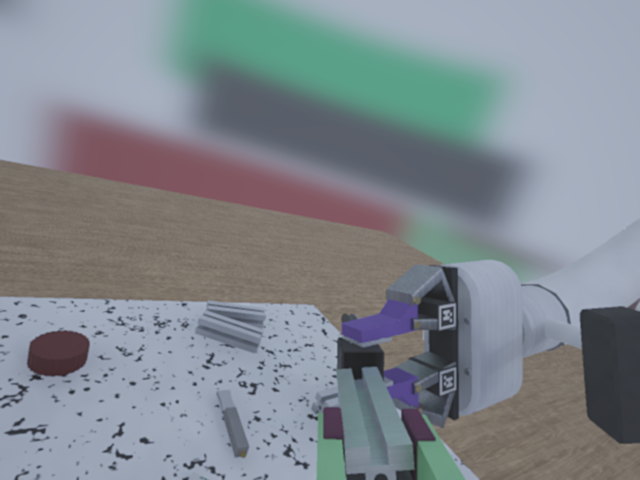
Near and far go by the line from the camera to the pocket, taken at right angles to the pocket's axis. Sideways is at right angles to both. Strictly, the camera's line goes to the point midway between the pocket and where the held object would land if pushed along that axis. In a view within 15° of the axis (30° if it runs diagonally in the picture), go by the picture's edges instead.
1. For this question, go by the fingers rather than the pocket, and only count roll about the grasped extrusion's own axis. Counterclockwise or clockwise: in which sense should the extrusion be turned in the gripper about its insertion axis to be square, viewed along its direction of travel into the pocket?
Clockwise
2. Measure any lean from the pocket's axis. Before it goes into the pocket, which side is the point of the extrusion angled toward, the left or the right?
It's angled toward the right.
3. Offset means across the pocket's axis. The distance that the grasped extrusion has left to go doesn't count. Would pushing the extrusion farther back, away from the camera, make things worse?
No
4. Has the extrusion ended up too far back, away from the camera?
No
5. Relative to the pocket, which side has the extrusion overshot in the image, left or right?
Left
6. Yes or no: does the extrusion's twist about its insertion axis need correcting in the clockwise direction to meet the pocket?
Yes
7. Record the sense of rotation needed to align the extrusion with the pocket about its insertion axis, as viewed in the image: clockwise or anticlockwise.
clockwise
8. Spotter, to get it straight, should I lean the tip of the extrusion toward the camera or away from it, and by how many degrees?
Toward the camera, 3°
